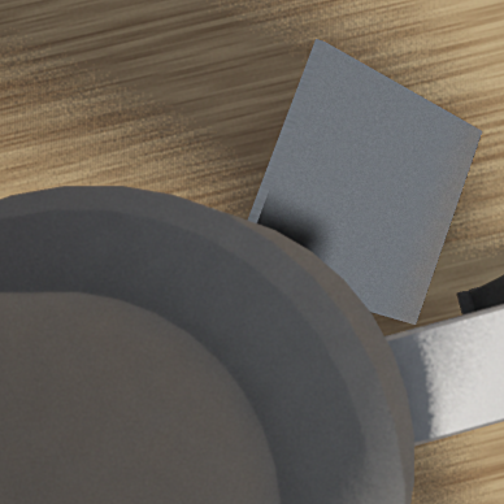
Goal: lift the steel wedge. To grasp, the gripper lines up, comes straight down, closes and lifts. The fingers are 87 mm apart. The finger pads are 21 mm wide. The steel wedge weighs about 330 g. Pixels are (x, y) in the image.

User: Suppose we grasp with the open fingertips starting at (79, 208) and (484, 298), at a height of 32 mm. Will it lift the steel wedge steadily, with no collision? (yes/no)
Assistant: no
